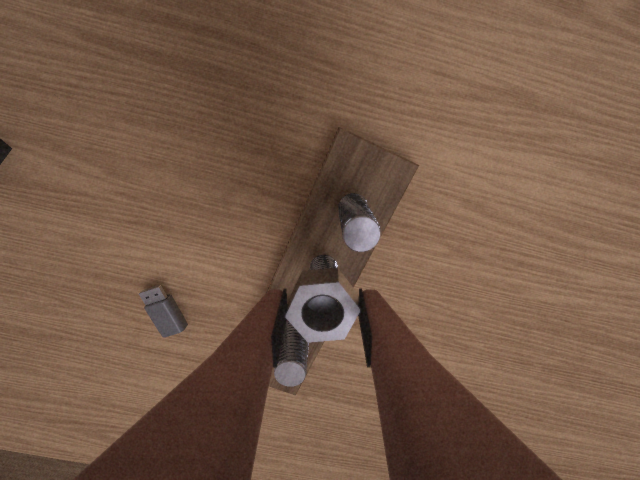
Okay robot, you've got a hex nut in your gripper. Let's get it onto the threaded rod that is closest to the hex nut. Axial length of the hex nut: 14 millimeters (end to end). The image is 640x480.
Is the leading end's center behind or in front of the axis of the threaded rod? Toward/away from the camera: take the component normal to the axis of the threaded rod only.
In front
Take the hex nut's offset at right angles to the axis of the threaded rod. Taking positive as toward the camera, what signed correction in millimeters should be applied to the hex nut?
-7.4 mm
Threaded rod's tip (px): (322, 310)
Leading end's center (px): (323, 295)
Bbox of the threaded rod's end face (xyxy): [306, 296, 339, 324]
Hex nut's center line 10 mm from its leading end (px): (322, 308)
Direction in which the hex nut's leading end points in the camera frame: [0.00, -0.33, 0.94]
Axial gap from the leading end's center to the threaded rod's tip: 0.1 mm
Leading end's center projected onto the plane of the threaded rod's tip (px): (323, 295)
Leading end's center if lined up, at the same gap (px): (322, 310)
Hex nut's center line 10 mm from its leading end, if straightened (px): (322, 308)
